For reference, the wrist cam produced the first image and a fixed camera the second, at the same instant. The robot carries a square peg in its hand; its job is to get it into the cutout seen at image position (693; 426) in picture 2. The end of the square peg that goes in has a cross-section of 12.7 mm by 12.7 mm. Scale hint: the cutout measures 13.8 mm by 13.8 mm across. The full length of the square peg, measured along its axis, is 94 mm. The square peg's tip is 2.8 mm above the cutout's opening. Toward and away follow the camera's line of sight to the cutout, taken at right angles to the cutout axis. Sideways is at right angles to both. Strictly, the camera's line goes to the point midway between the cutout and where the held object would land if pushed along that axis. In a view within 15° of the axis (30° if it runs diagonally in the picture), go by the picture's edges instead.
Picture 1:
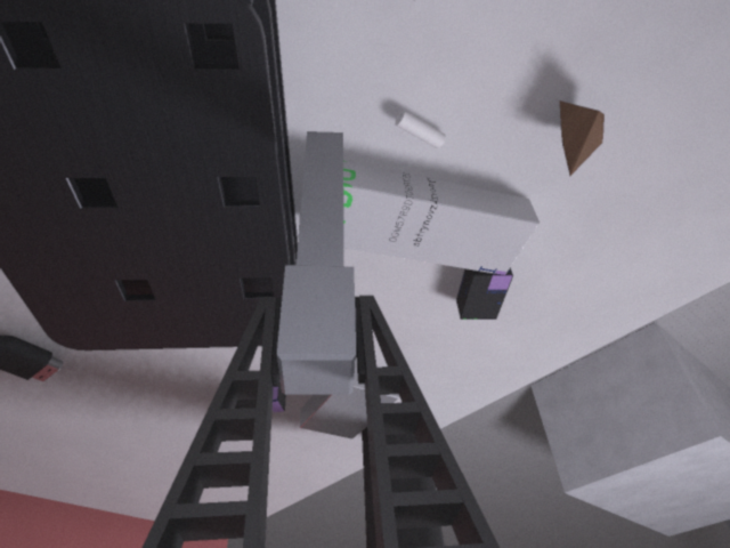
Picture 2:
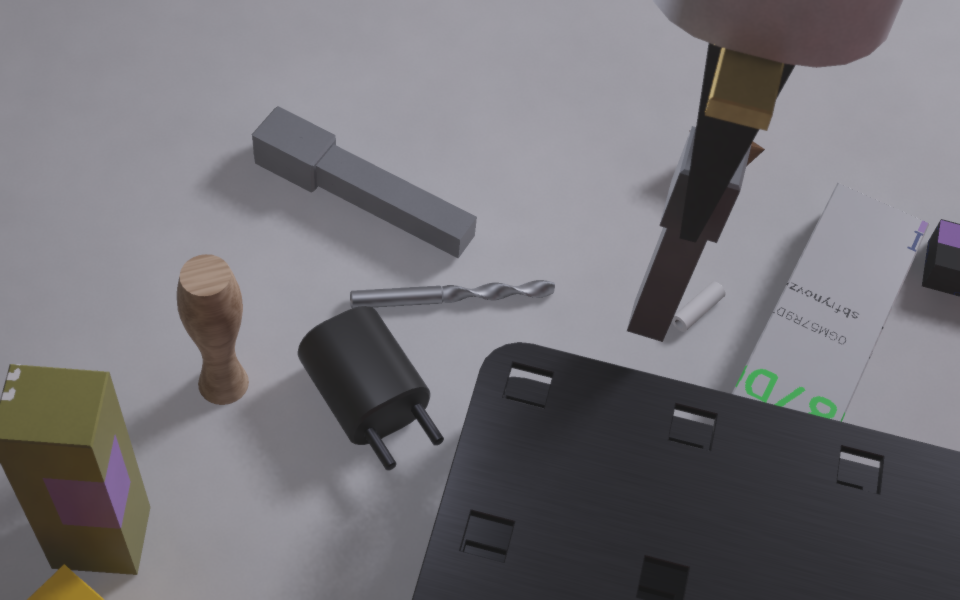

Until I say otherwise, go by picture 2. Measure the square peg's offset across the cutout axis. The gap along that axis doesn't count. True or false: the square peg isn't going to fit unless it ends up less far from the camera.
True
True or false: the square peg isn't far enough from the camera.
False
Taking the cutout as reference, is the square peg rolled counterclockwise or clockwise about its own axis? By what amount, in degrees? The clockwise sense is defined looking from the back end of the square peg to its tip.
clockwise, 2 degrees
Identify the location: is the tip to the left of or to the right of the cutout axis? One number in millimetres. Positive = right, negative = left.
-25.8
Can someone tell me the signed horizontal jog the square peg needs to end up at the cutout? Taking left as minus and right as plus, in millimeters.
+25.8 mm
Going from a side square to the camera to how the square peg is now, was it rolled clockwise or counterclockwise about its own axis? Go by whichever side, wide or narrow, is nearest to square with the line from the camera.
counterclockwise
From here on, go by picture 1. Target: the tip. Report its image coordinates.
[325, 147]
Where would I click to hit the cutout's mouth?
[239, 192]
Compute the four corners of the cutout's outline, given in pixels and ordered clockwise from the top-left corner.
[218, 177], [254, 177], [259, 206], [224, 206]
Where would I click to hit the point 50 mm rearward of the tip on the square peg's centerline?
[321, 246]
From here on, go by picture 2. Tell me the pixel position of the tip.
[648, 321]
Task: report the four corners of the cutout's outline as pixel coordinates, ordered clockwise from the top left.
[675, 403], [716, 414], [710, 450], [668, 439]
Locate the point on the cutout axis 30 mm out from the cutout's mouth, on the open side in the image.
[711, 382]
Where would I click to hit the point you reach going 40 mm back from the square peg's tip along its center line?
[674, 257]
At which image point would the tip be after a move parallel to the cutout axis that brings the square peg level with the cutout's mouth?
[647, 325]
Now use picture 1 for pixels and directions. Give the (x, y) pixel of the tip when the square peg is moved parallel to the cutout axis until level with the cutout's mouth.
[325, 143]
